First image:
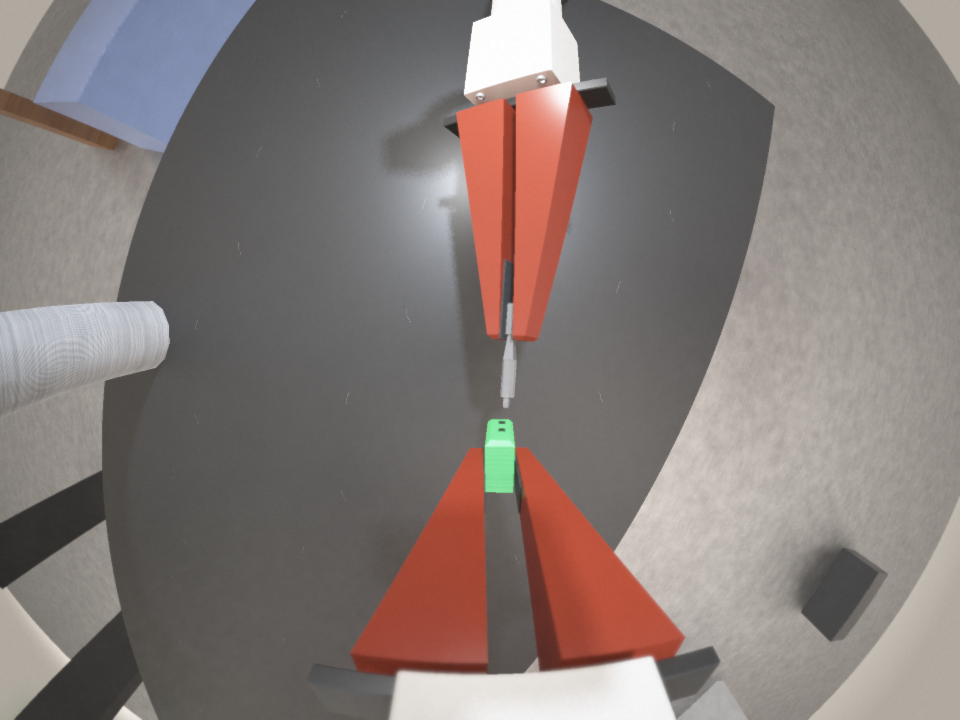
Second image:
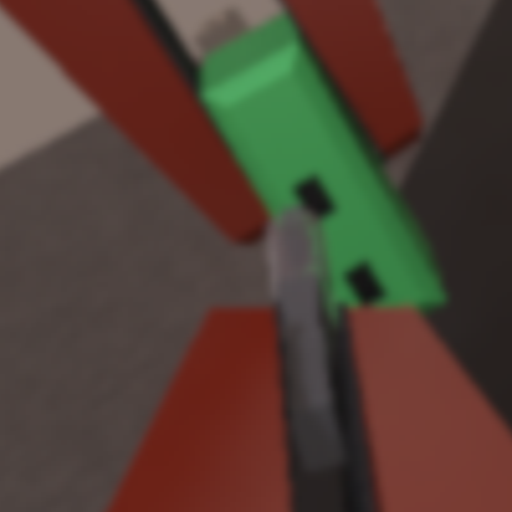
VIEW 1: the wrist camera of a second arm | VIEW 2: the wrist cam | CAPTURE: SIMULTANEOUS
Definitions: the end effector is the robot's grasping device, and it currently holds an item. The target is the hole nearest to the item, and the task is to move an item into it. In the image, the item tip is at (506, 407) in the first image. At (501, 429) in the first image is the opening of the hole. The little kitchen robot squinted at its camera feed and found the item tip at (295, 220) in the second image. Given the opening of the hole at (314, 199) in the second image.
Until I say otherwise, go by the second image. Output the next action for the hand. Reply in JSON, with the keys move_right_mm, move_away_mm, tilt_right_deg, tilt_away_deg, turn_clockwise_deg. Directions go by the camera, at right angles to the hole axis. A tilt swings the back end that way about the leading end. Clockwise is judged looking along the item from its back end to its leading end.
{"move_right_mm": 2.3, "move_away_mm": 1.1, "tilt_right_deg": 0, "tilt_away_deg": -8, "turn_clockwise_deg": -15}
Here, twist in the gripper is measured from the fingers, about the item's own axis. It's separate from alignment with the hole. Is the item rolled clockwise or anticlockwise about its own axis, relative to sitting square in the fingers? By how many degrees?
Unclear from this view: probably between 4° anticlockwise and 39° anticlockwise. I'd look again from closer, or from another side.
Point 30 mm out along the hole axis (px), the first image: (503, 364)
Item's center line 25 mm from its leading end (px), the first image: (510, 350)
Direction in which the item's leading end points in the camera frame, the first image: [-0.07, 1.00, 0.02]
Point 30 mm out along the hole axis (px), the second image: (326, 283)
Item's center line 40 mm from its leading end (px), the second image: (314, 407)
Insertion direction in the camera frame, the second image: [0.04, -0.11, 0.99]
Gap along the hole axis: 11 mm
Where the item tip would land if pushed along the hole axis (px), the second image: (292, 192)
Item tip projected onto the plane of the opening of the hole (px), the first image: (505, 431)
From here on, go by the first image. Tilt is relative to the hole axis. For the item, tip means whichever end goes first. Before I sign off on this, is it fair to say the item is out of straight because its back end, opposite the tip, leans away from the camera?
Yes
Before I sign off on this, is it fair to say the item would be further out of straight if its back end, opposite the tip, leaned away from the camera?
Yes
